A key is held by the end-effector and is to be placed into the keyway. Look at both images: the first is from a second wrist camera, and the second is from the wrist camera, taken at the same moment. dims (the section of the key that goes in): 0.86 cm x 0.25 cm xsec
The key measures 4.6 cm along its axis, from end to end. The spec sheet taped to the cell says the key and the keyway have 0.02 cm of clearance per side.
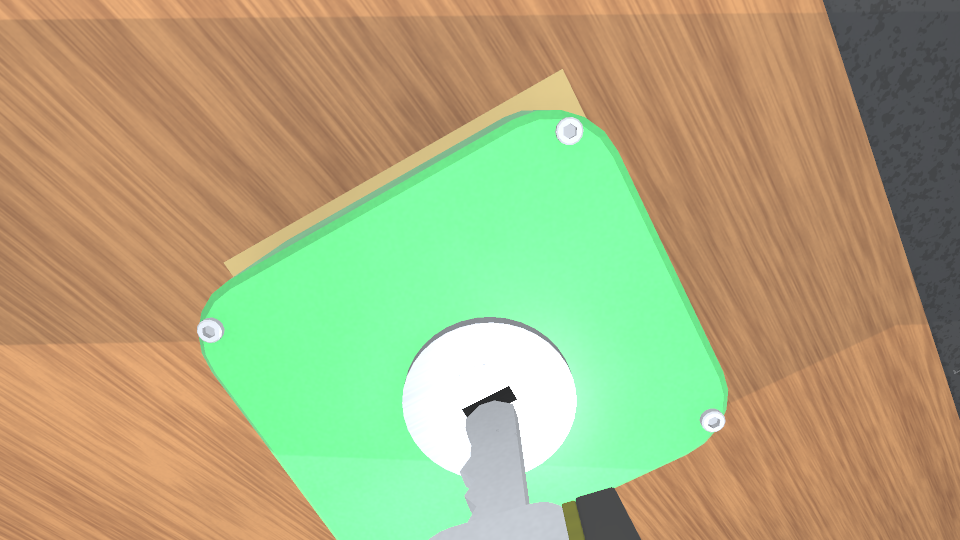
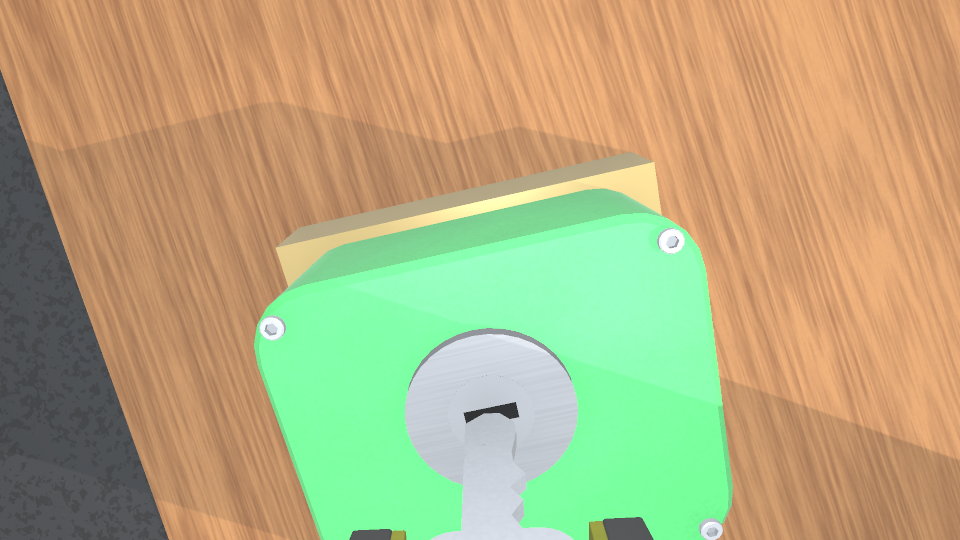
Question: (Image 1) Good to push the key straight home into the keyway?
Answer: Not yet. Turn the key 10° anticlockwise, as seen from its back end. Then guide it straight in.
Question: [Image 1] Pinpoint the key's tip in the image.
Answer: (489, 409)
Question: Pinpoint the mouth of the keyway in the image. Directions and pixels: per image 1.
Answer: (489, 404)
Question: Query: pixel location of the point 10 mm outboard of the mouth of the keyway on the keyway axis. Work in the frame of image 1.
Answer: (490, 437)
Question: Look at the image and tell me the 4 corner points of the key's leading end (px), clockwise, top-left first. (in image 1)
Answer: (479, 405), (494, 400), (499, 413), (484, 418)
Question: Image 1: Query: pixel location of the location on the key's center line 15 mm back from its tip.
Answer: (491, 463)
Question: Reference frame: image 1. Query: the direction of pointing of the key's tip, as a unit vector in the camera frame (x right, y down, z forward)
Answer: [-0.01, -0.27, 0.96]
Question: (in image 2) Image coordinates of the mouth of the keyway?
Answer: (491, 414)
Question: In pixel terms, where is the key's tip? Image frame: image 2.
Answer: (491, 420)
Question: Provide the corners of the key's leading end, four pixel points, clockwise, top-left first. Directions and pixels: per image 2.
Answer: (483, 413), (499, 412), (499, 426), (484, 427)
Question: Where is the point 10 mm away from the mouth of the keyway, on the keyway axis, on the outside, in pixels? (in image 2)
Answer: (493, 448)
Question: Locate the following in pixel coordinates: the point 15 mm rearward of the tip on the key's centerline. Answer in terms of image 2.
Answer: (494, 476)
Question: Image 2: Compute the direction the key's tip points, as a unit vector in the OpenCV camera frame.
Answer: [-0.01, -0.27, 0.96]
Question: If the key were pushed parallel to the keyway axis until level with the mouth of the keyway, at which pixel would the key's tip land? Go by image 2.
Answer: (491, 414)
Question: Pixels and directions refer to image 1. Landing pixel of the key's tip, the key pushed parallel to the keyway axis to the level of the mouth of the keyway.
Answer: (489, 404)
